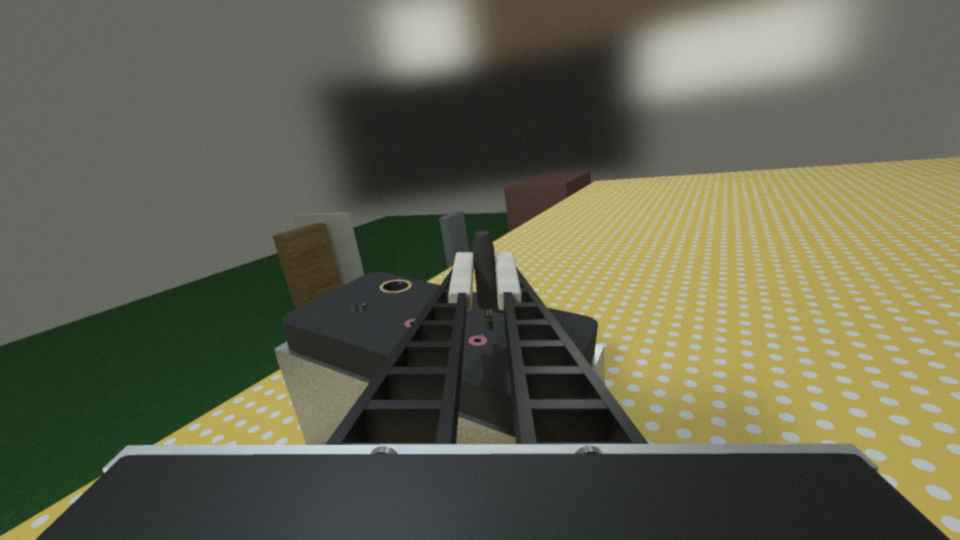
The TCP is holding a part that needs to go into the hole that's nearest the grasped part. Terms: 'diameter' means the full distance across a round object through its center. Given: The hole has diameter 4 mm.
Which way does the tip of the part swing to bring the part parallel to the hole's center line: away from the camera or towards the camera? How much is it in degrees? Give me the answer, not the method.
Towards, 3°
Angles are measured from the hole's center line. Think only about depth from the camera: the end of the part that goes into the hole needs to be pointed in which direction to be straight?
Toward the camera
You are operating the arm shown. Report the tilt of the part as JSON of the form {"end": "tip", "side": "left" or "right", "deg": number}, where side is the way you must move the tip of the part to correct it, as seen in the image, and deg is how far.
{"end": "tip", "side": "left", "deg": 4}
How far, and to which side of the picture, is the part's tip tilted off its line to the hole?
4° to the right
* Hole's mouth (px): (477, 340)
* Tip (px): (490, 329)
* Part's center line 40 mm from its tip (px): (483, 253)
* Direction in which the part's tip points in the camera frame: [0.08, 0.90, 0.43]
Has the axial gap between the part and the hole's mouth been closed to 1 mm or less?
No
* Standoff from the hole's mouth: 7.3 mm
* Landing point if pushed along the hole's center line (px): (490, 342)
